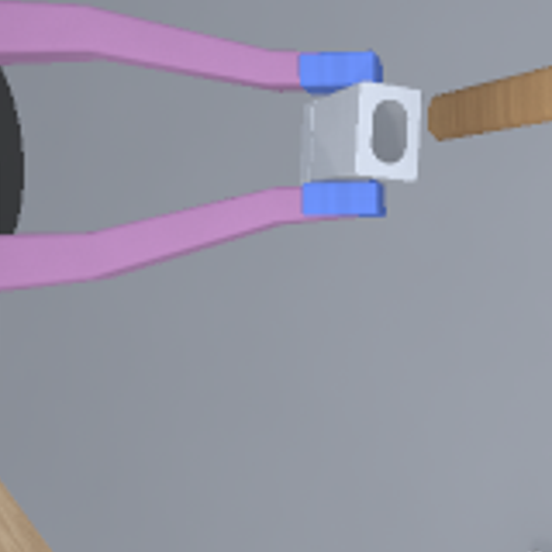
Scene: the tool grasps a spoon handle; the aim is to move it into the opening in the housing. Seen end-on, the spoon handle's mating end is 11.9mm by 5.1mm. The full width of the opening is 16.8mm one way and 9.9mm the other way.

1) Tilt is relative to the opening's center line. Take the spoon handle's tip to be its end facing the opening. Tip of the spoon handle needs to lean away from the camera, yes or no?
Yes
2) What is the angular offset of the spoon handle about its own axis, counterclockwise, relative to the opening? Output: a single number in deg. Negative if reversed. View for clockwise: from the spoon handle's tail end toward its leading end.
7
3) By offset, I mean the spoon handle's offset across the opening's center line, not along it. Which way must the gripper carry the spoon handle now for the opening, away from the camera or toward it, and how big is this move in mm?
Toward the camera, 12 mm.
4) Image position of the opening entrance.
[389, 131]
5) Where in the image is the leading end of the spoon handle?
[432, 119]
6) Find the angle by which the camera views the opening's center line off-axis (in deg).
24
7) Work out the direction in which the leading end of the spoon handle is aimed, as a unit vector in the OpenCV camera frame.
[-0.52, -0.04, 0.85]
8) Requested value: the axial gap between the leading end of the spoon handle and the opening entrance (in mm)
2
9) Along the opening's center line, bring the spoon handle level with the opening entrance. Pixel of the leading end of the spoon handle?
[428, 120]
